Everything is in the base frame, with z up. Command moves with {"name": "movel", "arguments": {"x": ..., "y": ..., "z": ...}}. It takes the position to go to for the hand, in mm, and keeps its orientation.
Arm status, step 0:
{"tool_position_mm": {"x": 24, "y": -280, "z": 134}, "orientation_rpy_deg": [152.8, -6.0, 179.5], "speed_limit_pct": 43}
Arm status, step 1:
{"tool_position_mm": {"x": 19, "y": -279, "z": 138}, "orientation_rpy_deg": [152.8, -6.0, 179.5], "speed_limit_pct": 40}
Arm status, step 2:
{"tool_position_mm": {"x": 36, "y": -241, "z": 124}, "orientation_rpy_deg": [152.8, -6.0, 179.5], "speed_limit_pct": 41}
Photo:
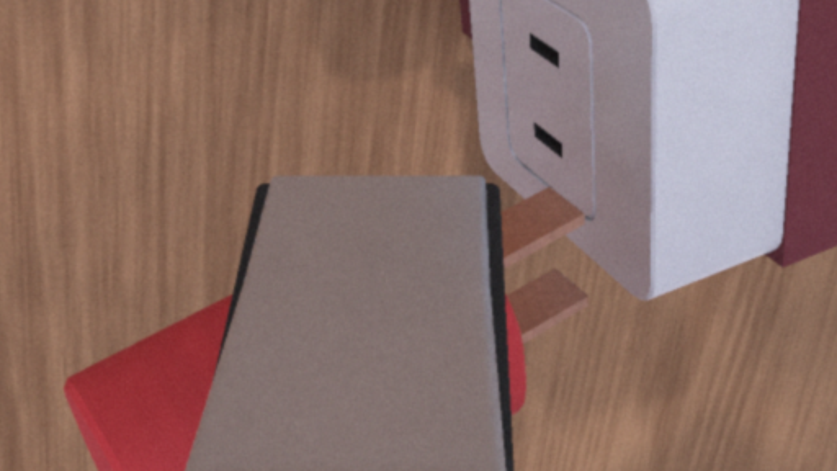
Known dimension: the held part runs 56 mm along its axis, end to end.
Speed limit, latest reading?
41%
